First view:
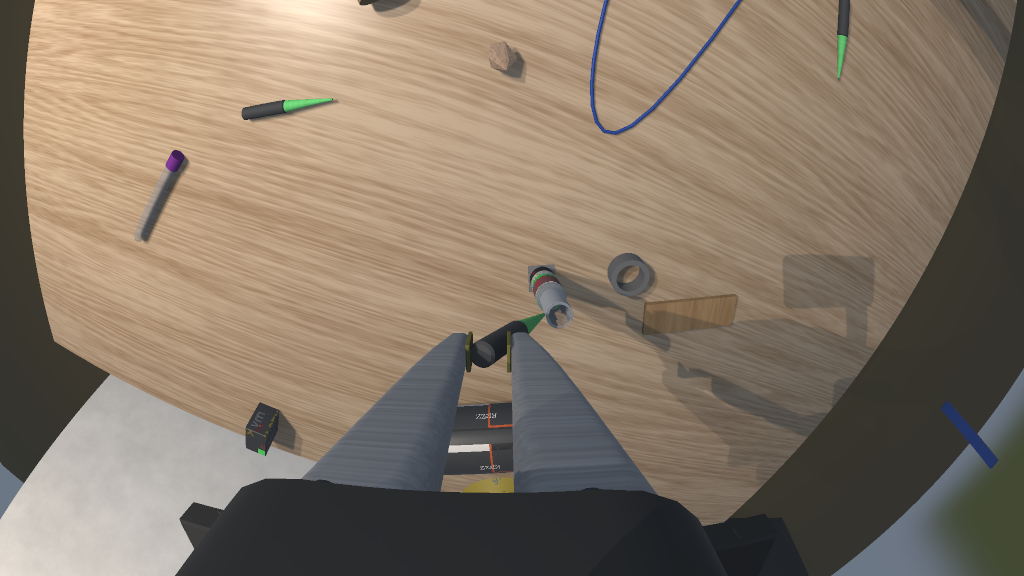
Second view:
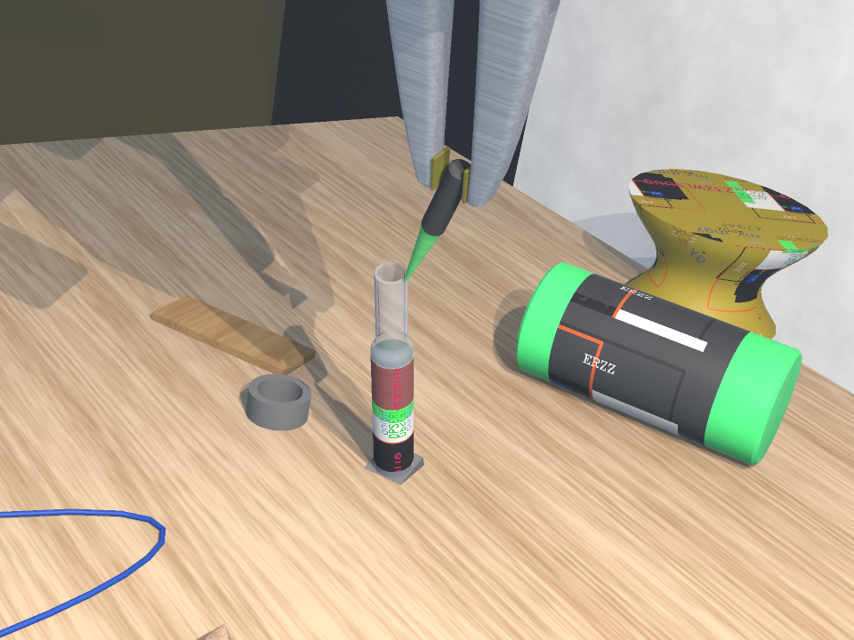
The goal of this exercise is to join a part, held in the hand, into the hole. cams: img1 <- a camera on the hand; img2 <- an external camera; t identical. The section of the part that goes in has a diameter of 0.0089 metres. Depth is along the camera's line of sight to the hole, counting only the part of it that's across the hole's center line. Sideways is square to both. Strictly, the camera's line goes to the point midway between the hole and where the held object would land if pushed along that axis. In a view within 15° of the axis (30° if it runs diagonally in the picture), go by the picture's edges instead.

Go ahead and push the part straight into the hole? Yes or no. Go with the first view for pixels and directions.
No. Tilt the part's rear end 19° right and 11° farther from the camera, pivoting on its tip. Shift the part 7.6 mm right and 4.1 mm farther from the camera. Then guide it straight in.
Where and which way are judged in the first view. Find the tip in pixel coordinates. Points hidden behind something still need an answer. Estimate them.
(543, 314)
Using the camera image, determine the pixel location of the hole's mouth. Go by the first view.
(559, 315)
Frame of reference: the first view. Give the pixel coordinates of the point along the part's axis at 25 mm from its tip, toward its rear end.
(527, 325)
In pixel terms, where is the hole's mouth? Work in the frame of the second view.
(391, 272)
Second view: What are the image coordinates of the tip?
(406, 278)
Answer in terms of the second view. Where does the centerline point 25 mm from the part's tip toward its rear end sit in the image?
(423, 244)
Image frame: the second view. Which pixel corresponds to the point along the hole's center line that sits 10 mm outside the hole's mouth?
(390, 254)
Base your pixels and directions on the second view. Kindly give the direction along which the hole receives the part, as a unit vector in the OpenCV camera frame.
[-0.01, 0.74, 0.68]
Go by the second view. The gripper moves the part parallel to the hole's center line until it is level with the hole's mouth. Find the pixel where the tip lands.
(406, 281)
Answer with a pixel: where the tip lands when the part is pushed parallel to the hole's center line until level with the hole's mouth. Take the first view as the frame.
(543, 313)
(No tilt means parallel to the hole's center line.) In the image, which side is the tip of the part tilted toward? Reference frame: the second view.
Left
